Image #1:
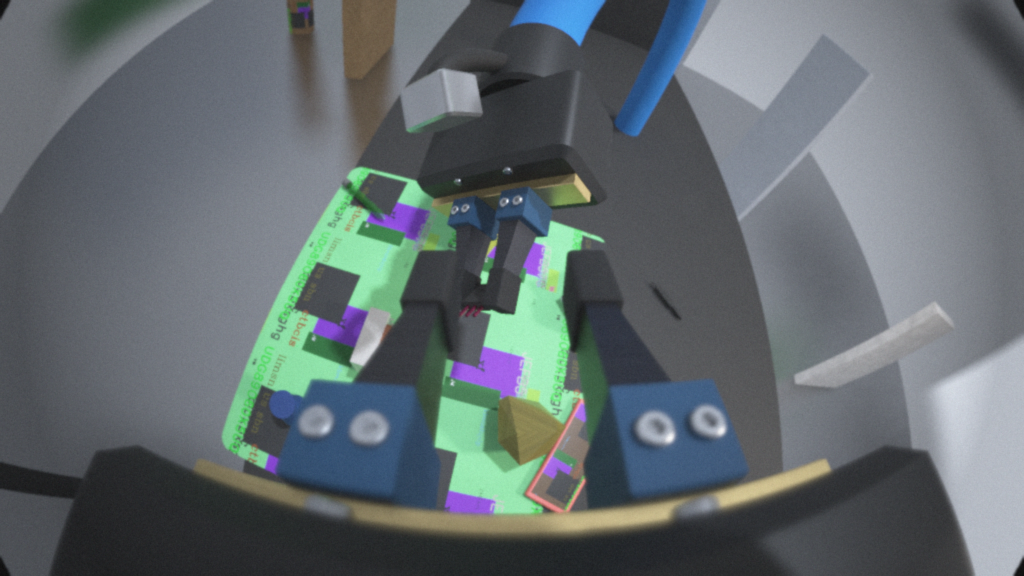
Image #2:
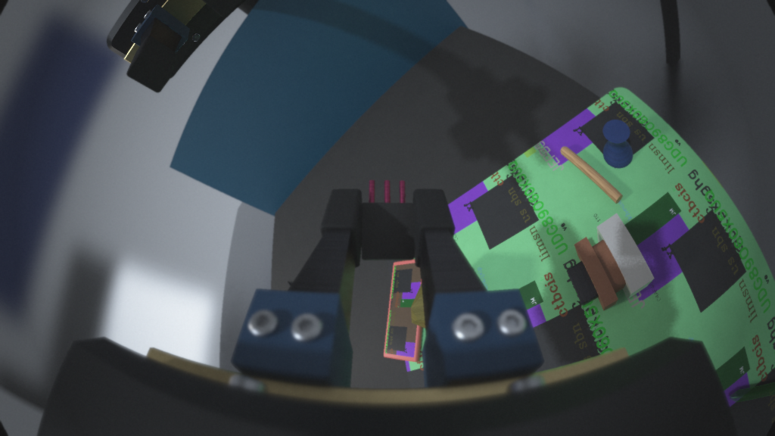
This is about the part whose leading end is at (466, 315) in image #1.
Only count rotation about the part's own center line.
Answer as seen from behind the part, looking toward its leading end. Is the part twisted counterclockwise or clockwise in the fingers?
clockwise

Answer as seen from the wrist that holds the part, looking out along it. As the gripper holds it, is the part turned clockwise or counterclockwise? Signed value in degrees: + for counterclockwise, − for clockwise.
-4
